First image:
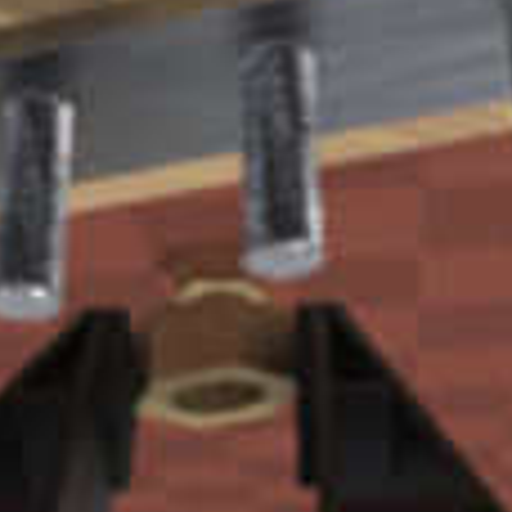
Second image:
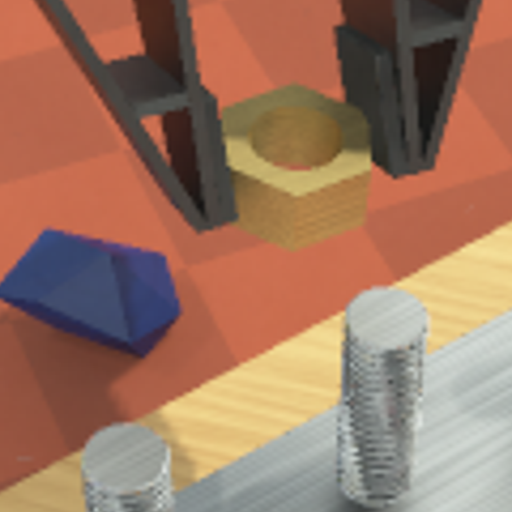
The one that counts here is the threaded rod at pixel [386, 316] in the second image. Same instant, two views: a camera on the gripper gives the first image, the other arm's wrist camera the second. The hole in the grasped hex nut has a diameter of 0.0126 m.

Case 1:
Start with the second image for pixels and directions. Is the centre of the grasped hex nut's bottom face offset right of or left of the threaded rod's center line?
left
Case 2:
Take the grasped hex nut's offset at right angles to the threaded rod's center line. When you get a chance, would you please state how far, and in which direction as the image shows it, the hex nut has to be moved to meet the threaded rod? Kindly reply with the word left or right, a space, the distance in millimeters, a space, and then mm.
right 13.7 mm
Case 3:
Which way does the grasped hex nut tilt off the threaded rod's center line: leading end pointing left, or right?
left
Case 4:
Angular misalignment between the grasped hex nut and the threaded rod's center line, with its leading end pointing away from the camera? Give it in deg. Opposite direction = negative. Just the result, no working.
-1
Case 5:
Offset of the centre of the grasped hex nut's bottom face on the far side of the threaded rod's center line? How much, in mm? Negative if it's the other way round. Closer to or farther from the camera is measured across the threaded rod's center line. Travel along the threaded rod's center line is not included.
7.6
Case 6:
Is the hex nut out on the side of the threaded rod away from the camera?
Yes
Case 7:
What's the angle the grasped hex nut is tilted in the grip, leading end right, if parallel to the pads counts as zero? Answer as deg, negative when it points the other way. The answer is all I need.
-5
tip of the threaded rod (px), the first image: (284, 261)
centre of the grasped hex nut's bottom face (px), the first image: (211, 325)
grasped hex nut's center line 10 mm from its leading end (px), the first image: (217, 396)
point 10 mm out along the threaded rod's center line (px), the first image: (286, 324)
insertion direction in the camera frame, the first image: [-0.04, -0.90, 0.44]
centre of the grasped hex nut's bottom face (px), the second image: (290, 195)
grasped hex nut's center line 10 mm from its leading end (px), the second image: (296, 139)
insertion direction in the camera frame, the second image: [0.03, 0.63, 0.78]
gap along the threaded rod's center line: 15.0 mm
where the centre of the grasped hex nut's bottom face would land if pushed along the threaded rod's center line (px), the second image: (289, 272)
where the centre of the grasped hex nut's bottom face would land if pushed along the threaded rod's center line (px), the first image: (210, 225)
